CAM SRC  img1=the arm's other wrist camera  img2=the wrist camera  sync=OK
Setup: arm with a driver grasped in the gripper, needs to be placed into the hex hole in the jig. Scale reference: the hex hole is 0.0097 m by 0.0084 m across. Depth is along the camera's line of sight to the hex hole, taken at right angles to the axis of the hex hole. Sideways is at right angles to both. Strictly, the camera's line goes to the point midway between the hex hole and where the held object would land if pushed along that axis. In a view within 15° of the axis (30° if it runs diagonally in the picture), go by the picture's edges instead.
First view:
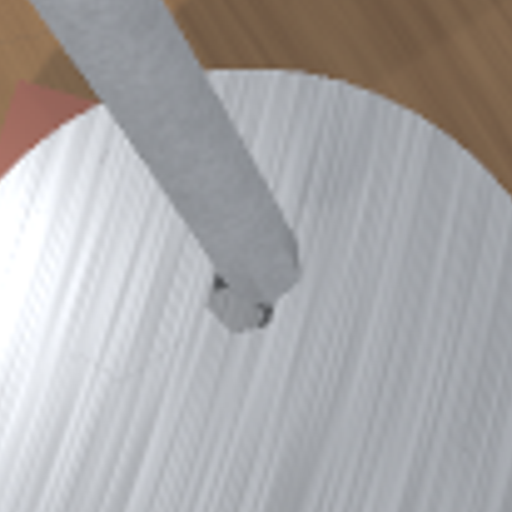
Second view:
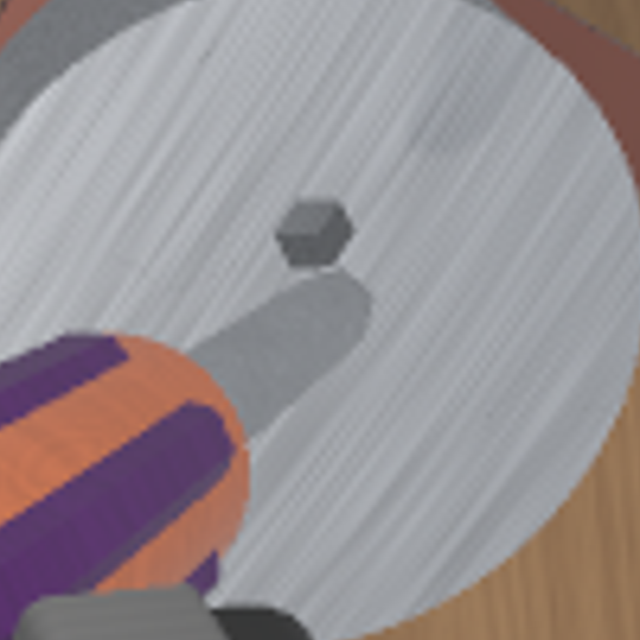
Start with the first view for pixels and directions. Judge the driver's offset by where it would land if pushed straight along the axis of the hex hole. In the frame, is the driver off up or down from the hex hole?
down
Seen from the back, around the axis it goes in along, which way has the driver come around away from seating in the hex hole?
Counterclockwise
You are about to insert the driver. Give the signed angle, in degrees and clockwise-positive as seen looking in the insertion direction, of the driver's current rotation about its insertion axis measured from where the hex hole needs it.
-23°
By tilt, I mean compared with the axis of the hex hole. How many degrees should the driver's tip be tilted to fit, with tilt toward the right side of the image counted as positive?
-22°
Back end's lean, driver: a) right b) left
b
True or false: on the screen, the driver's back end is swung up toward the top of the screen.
True
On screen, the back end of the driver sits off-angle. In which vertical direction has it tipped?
Up
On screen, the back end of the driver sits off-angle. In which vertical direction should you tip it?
Down
